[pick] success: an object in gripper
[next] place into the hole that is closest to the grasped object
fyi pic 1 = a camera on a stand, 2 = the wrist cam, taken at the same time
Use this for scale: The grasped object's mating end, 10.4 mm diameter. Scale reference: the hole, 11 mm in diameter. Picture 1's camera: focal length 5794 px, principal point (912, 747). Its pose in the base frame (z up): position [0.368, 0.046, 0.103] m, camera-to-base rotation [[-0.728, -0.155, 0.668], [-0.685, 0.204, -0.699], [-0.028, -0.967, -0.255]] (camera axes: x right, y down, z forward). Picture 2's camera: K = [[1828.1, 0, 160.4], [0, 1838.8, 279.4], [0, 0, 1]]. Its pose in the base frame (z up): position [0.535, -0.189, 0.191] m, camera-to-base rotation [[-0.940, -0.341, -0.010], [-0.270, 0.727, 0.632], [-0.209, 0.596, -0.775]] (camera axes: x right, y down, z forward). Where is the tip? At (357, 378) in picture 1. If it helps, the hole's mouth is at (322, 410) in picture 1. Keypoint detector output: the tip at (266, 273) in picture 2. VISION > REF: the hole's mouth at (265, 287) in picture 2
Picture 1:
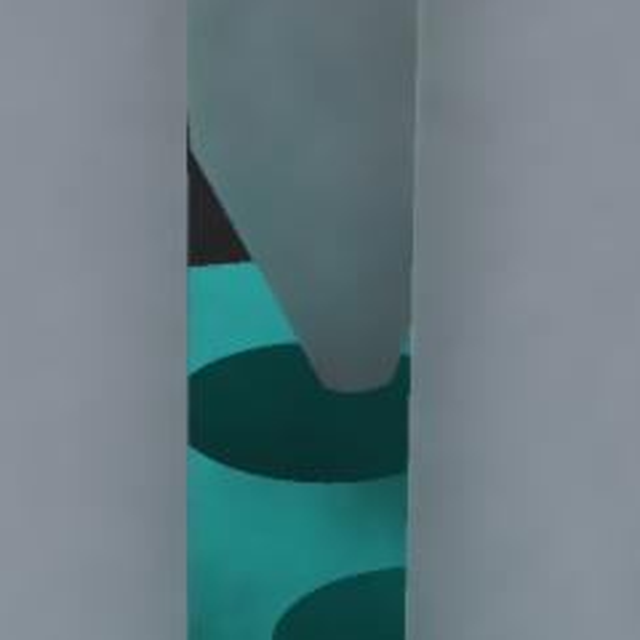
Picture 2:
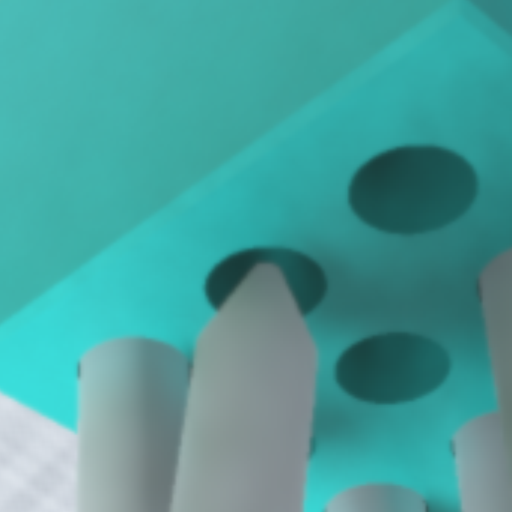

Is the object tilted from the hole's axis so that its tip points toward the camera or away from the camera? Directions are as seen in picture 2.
Away
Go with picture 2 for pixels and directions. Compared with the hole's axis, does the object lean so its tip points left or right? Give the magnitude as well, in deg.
Right, 7°
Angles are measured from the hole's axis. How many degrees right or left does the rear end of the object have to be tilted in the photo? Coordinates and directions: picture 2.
7° right.
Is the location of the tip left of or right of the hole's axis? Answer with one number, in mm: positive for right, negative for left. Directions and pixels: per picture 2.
0.1
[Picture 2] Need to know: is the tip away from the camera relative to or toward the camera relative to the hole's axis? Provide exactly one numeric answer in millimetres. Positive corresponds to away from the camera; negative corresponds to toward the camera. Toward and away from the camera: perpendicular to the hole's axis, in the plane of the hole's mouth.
-2.3
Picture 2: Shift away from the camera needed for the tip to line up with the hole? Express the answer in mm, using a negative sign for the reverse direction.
2.3
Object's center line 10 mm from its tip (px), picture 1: (335, 116)
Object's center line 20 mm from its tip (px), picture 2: (244, 453)
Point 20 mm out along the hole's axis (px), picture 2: (275, 473)
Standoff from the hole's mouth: 0.3 mm
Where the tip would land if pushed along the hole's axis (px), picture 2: (266, 270)
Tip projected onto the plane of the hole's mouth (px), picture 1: (357, 386)
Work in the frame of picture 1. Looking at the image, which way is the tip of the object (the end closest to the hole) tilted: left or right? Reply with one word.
right
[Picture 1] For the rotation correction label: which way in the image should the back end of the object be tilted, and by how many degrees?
Right, 5°
